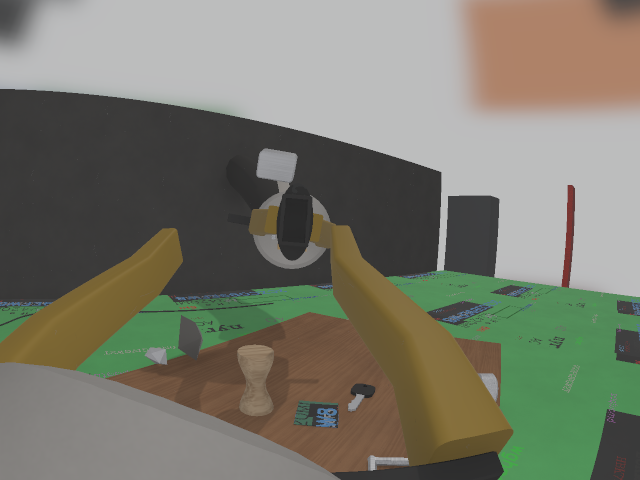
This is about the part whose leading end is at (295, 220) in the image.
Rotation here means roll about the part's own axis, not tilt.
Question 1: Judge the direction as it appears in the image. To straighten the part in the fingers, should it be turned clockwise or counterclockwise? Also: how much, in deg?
clockwise, 5.6 deg
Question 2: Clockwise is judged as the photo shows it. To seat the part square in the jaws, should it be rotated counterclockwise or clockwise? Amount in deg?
clockwise, 5.6 deg
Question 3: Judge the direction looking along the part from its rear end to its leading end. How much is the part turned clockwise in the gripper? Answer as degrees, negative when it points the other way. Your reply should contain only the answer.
5.6
